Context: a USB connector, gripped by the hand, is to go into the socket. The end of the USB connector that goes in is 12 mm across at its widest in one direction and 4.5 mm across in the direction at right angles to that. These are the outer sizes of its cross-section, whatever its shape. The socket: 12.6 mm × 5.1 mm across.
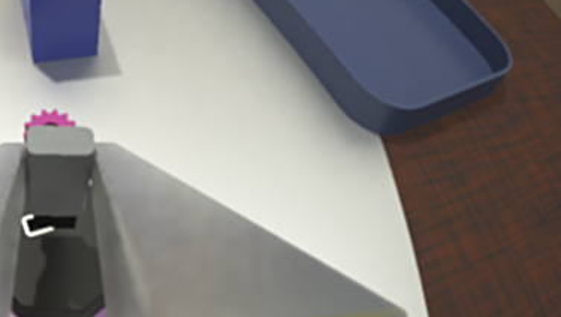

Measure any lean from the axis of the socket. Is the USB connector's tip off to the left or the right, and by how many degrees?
The left, 2.0°

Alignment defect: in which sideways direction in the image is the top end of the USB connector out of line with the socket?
Right

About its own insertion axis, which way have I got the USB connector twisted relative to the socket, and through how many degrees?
Clockwise, through 18.2 degrees.

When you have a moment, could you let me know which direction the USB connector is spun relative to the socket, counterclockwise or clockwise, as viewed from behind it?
Clockwise

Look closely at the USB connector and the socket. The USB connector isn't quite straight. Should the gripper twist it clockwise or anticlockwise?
anticlockwise

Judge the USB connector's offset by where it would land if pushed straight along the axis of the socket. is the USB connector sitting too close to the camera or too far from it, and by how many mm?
too close to the camera, 4.6 mm

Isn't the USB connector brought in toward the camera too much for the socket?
Yes

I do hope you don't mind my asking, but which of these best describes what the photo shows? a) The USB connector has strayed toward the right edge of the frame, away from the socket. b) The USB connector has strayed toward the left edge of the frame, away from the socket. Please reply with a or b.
a

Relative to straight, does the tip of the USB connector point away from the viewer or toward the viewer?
away

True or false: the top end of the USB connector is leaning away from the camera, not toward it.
False

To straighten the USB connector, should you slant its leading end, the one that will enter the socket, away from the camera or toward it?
toward
